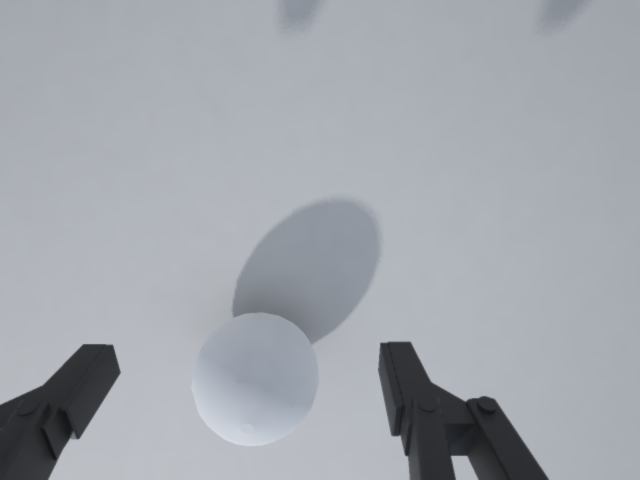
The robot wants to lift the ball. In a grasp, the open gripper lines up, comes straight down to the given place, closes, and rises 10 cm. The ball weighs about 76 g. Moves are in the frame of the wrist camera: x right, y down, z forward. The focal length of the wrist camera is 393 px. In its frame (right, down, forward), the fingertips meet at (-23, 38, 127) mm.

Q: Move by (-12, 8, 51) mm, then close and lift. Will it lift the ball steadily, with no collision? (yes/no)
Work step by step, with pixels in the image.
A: Open fingertips: (148, 341) and (335, 339)
Their height above the table: 41 mm
Way in: clear.
The fingers overlap it by 10 mm from their tips.
They meet a corner or a slope.
That's too steep for friction to hold.
Answer: no

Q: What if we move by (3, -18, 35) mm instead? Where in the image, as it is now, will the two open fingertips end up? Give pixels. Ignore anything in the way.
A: (168, 289) and (372, 287)

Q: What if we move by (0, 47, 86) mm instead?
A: (199, 397) and (355, 396)

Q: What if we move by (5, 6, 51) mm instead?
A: (188, 337) and (373, 335)

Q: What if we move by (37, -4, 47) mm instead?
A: (255, 317) and (445, 315)
